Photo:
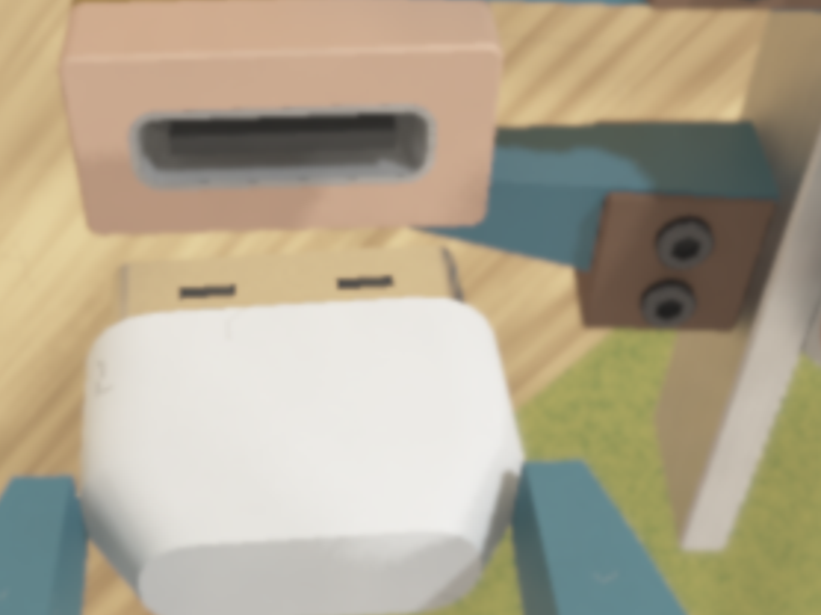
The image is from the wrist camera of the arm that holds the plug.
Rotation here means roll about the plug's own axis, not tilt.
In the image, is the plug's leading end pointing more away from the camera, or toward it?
away
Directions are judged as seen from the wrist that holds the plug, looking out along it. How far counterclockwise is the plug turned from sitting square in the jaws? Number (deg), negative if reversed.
0.0
